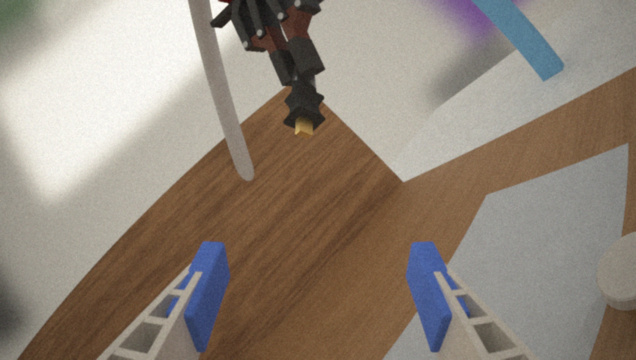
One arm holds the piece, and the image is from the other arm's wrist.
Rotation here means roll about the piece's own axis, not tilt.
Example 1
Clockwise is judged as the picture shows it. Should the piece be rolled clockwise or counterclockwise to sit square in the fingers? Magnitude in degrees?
15.9° clockwise
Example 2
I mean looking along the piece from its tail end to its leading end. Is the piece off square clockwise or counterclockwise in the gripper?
Clockwise
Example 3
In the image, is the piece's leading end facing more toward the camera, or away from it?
Toward
